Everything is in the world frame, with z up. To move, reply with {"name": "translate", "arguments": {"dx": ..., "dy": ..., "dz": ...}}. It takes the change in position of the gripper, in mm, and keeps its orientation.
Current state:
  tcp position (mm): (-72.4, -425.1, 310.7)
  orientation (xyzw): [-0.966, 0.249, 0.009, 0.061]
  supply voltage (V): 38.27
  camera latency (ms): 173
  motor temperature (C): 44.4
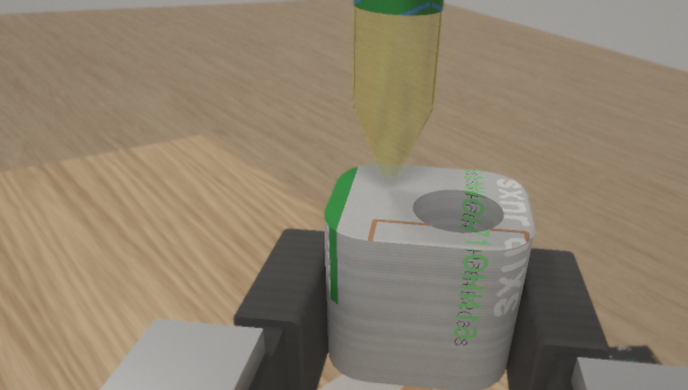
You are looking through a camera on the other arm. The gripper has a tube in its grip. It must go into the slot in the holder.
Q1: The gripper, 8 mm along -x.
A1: {"name": "translate", "arguments": {"dx": -8.0, "dy": 0.0, "dz": 0.0}}
